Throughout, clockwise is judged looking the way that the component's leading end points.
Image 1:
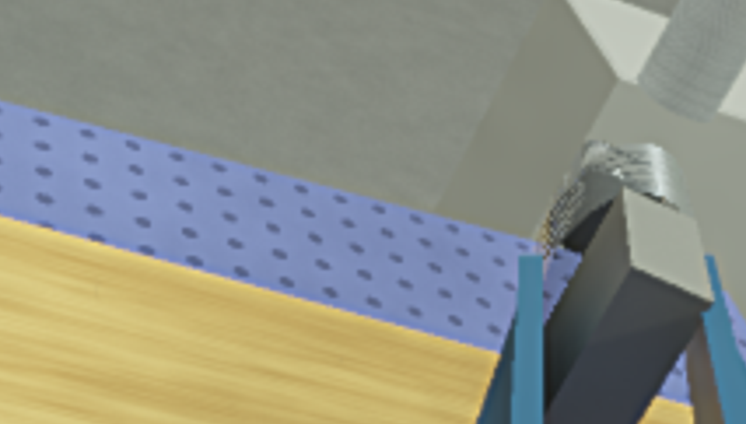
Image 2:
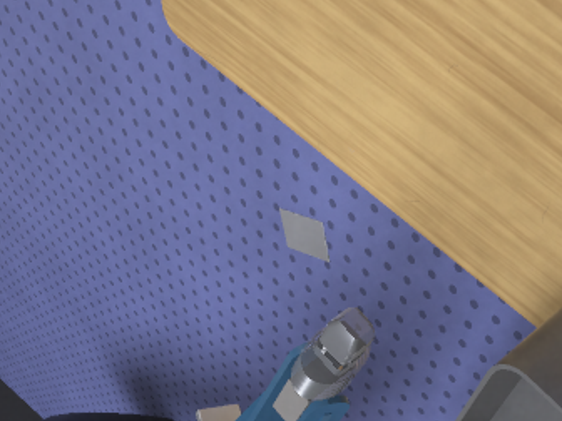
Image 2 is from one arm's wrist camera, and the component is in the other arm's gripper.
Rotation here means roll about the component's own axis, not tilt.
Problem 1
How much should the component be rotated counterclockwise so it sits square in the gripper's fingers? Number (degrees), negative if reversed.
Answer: 26

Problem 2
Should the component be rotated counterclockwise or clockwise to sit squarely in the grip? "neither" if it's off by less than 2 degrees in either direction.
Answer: counterclockwise

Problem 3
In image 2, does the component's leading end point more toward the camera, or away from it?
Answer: toward
